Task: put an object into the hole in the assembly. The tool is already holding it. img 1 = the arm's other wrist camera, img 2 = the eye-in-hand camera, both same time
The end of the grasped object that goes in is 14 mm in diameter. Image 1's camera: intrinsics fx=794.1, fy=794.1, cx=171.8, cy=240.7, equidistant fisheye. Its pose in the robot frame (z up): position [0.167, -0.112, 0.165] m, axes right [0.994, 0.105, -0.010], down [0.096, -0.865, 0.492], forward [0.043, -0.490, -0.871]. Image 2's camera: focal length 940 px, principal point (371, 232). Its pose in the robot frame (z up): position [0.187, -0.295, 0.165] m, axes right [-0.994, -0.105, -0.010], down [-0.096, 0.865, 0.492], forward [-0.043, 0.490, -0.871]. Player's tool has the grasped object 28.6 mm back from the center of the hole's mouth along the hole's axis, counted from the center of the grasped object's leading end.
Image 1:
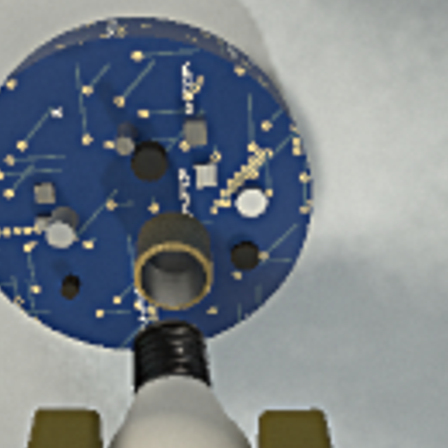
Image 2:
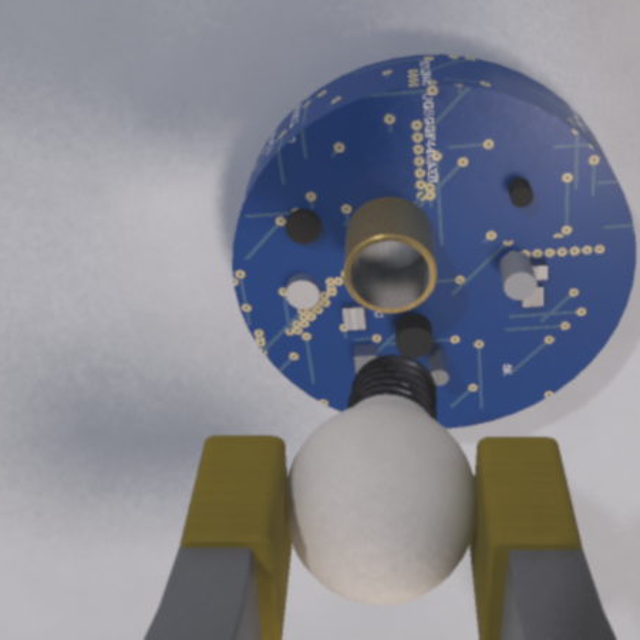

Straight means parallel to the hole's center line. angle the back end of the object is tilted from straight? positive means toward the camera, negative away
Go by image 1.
-11°

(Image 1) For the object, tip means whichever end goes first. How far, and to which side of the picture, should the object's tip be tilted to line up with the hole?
4° to the right

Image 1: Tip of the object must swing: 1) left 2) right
2

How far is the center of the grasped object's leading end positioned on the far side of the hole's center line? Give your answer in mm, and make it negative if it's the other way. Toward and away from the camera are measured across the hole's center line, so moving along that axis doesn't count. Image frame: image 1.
-3.8
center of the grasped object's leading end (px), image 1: (168, 342)
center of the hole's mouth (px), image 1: (173, 278)
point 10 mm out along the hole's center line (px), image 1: (172, 303)
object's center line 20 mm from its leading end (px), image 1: (175, 429)
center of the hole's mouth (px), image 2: (390, 275)
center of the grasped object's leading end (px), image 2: (394, 391)
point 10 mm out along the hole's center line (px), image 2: (390, 306)
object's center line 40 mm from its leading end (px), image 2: (374, 552)
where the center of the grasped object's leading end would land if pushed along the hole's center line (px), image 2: (392, 293)
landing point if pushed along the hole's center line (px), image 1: (170, 263)
